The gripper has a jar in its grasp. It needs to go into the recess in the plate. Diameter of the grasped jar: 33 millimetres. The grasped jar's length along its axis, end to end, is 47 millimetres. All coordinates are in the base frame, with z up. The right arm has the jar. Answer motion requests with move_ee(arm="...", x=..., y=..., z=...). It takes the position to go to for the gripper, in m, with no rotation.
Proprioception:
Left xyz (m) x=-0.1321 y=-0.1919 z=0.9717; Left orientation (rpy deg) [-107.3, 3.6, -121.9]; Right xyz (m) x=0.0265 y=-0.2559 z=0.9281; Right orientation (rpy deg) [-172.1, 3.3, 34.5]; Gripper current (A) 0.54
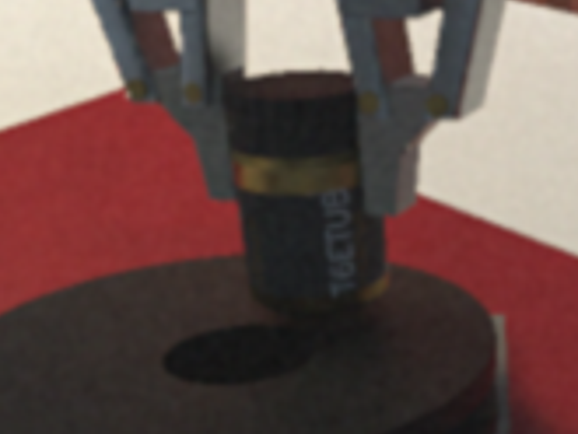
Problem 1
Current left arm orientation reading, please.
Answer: [-107.3, 3.6, -121.9]
